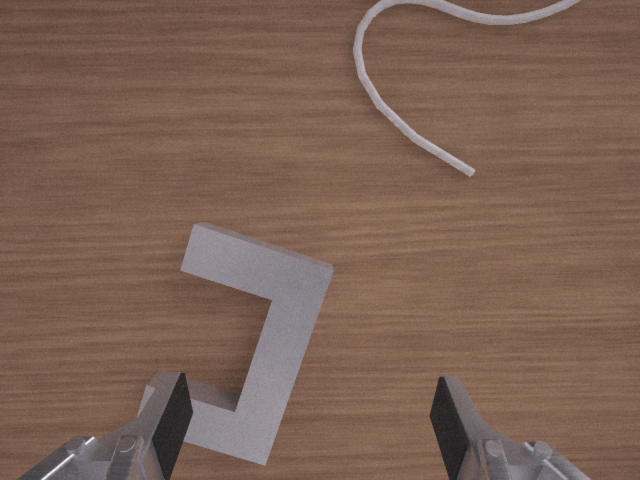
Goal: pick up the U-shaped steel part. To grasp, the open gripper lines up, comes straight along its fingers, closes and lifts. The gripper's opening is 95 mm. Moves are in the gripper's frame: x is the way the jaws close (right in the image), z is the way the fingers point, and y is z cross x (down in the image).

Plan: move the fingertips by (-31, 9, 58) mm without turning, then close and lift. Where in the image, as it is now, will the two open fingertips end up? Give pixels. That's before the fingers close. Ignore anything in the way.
(170, 312) and (344, 315)

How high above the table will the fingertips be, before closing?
12 mm

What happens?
It's held firmly, and lifts cleanly.

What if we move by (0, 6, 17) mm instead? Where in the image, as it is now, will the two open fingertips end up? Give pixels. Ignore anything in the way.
(204, 370) and (420, 373)

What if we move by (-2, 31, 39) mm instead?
(217, 371) and (398, 374)

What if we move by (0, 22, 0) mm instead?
(197, 430) and (424, 432)

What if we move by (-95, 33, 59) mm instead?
(65, 344) and (231, 346)

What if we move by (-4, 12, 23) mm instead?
(200, 367) and (405, 370)

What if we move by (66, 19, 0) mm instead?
(355, 426) and (582, 429)

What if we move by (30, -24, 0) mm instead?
(263, 347) and (527, 351)

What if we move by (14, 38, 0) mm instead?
(235, 453) and (451, 455)
